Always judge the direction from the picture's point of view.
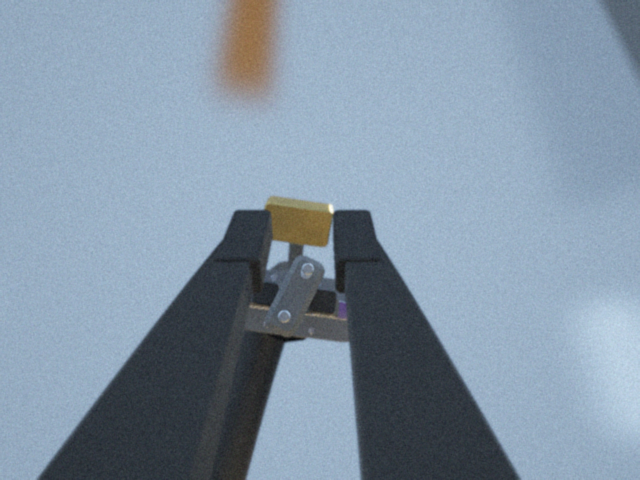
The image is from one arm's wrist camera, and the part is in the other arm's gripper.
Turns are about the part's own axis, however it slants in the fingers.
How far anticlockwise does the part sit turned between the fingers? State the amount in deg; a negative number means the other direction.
-18.5

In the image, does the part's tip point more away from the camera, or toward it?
Toward

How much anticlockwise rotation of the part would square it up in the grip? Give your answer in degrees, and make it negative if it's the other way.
18.5
